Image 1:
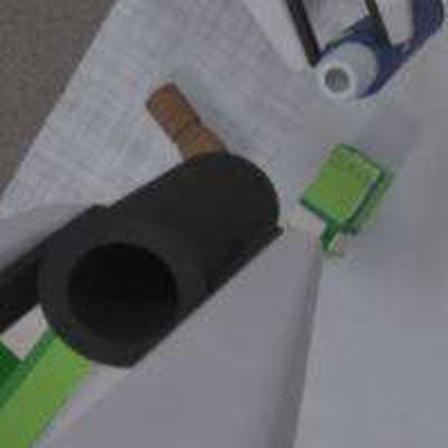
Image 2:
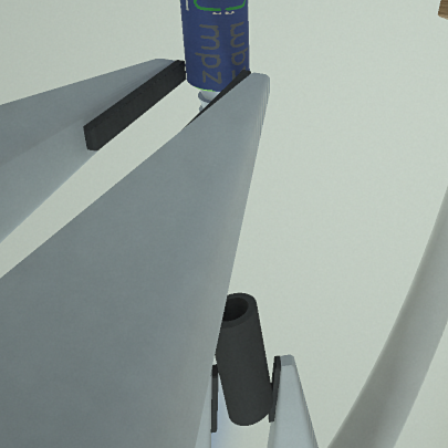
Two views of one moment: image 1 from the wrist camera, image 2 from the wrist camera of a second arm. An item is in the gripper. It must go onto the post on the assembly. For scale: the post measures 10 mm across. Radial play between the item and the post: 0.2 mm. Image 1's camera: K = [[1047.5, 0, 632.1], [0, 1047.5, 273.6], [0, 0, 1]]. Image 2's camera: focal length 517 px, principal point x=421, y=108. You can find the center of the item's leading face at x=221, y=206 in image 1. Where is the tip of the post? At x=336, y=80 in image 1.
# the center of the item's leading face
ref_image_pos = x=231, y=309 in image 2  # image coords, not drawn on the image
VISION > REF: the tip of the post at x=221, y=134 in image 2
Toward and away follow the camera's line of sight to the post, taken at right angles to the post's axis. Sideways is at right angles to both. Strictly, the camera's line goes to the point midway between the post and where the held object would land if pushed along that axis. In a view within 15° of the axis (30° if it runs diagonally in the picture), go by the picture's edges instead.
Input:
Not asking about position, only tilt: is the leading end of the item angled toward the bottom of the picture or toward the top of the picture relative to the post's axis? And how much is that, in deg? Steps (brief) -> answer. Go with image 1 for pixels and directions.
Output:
Leading end at x=221, y=206
30 mm back along its center line: x=162, y=258
If it were straight, that would be at x=132, y=288
The difference has a component of 28.7 px toward the top of the picture
At about 8.47 px/mm, that's 28.7 / 8.47 = 3.4 mm
Its rear end leans asin(3.4 / 30) = 7° that way, so its leading end points toward the bottom of the picture
=> down, 7 degrees

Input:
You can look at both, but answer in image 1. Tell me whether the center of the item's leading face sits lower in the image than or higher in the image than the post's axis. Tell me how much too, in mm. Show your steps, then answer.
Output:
Leading end at x=221, y=206, post at x=336, y=80
Gap along the axis ≈ 68.9 mm
Pushed straight on, it lands at x=336, y=101
Its miss has a component of 21.5 px toward the bottom of the picture
Scale that way ≈ 5.02 px/mm
Offset = 21.5 / 5.02 = 4.3 mm
=> lower, 4.3 mm

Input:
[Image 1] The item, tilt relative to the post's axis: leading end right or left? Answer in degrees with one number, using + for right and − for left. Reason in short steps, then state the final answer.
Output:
Leading end at x=221, y=206
30 mm back along its center line: x=162, y=258
If it were straight, that would be at x=132, y=288
The difference has a component of 34.3 px right
At about 9.07 px/mm, that's 34.3 / 9.07 = 3.8 mm
Its rear end leans asin(3.8 / 30) = 7° that way, so its leading end points left
=> -7
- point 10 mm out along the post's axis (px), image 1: x=324, y=90
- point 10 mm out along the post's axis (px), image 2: x=223, y=166
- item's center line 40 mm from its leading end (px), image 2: x=249, y=396
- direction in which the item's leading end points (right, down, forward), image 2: [-0.01, -0.92, -0.38]
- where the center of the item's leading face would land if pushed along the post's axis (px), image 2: x=222, y=125

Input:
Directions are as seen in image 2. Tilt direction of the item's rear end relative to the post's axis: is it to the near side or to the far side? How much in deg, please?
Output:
near side, 8 degrees

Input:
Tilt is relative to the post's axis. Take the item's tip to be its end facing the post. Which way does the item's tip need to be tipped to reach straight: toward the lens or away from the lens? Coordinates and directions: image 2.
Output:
Toward the lens, by 8°.

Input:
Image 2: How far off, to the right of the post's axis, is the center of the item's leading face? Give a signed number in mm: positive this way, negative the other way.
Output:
0.2
